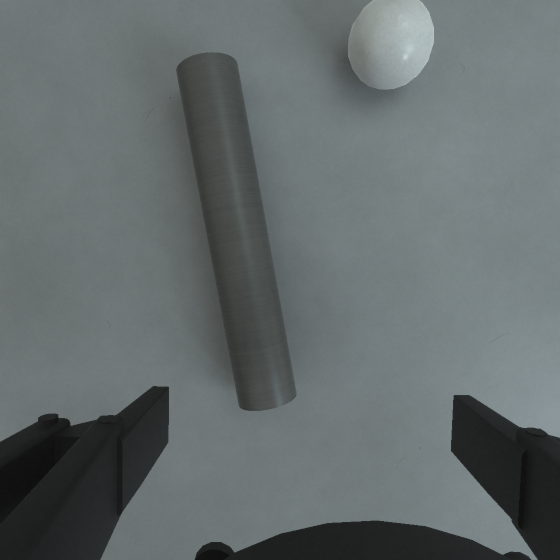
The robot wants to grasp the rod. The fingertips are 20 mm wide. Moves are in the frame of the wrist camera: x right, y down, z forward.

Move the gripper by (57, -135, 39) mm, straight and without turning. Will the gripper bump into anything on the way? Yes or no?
Yes

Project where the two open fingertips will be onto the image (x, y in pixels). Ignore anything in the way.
(323, 80) and (543, 84)

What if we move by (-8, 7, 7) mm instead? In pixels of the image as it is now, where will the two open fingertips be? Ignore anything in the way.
(150, 426) and (420, 435)

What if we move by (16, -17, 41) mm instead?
(230, 345) and (448, 351)

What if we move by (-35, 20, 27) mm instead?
(103, 441) and (338, 449)

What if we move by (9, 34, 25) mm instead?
(209, 477) and (448, 484)

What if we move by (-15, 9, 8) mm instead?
(132, 432) and (400, 440)

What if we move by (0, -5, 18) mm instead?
(180, 387) and (431, 394)
